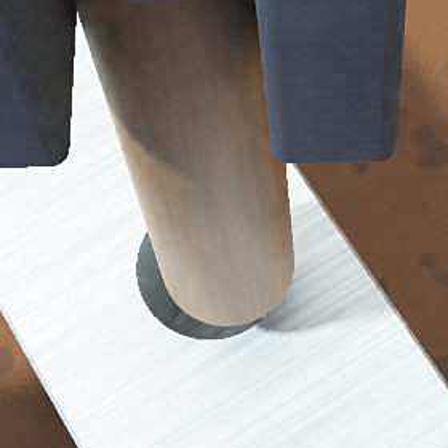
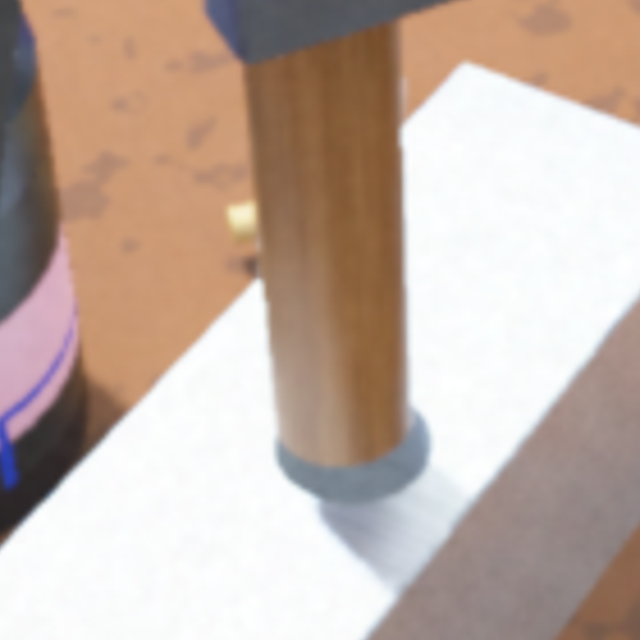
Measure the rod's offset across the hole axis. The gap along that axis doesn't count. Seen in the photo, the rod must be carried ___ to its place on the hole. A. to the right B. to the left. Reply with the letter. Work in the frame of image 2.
A

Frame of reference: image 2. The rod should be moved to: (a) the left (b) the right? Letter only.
b

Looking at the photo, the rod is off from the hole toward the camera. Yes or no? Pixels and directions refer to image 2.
Yes
